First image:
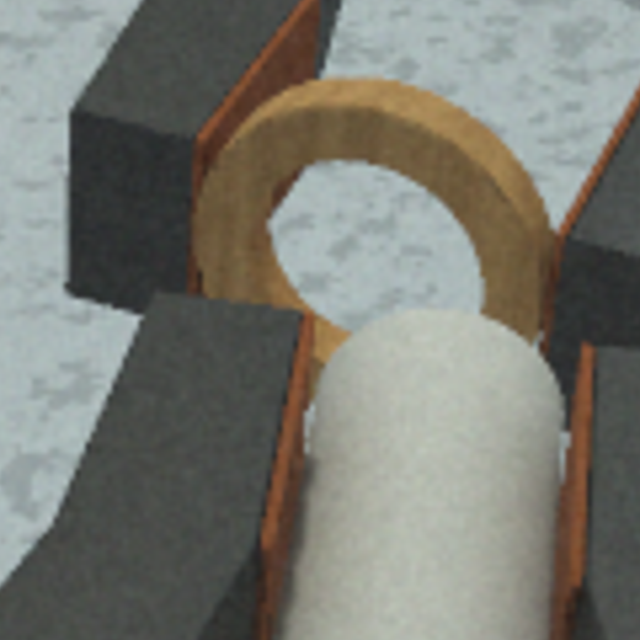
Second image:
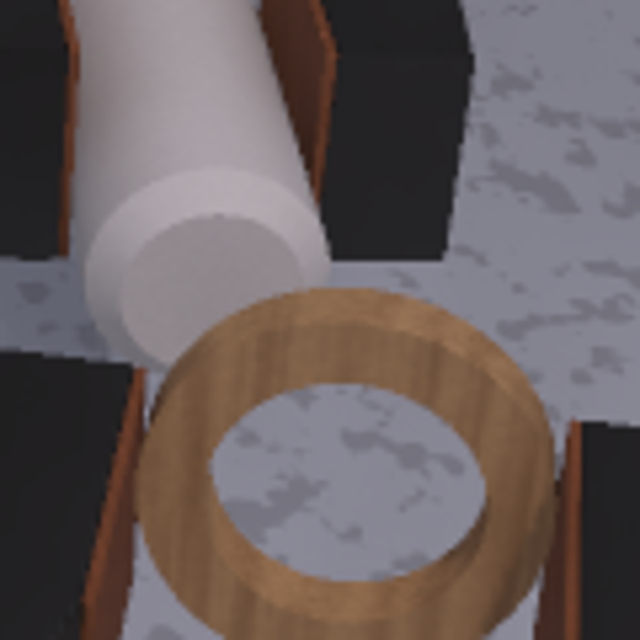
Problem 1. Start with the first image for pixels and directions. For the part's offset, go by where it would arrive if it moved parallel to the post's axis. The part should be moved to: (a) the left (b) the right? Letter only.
b

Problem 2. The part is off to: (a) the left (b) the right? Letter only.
a

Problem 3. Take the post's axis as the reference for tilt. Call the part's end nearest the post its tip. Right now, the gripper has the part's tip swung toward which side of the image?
Left

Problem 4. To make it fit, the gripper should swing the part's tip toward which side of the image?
Right

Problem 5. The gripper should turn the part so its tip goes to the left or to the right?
So the tip goes to the right.

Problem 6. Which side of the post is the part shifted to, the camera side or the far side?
The far side, 1.6 mm.

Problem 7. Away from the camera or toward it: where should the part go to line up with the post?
Toward it

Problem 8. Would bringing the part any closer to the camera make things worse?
No

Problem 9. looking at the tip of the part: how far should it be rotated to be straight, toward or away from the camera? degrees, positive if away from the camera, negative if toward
-3°

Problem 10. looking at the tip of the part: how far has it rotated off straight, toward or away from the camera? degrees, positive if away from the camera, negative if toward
+3°
